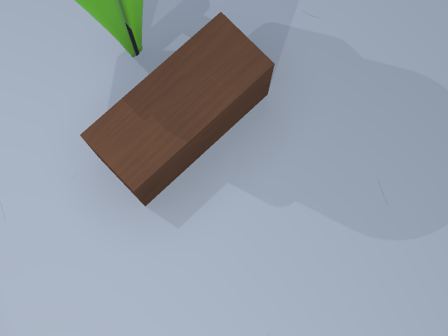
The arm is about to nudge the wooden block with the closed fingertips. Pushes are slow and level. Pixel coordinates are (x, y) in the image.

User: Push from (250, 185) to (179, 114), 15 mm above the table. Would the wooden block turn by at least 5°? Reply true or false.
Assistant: false
